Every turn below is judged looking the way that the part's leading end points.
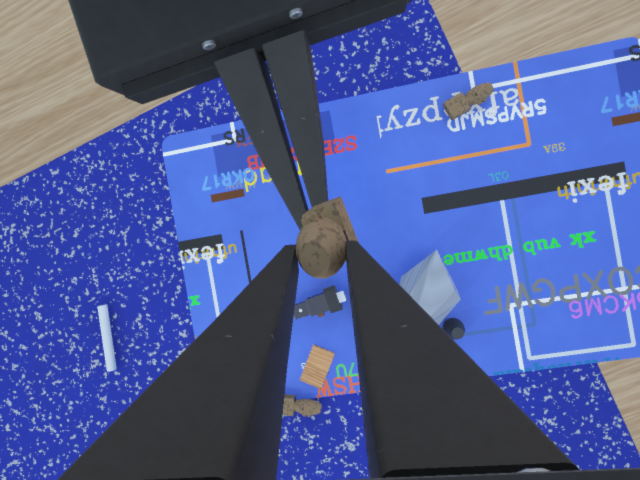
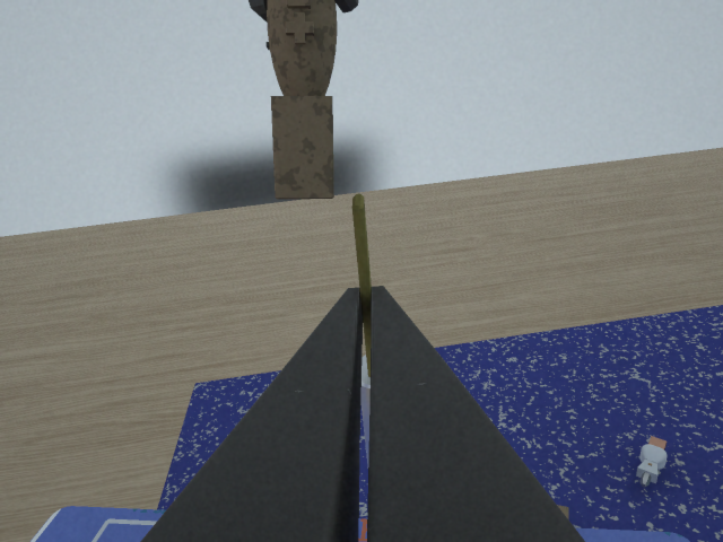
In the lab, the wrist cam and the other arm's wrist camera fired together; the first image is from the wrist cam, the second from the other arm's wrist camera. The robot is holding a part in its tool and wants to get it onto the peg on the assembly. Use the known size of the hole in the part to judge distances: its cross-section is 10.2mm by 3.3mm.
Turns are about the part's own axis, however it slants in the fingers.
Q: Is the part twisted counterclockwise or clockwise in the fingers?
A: Counterclockwise
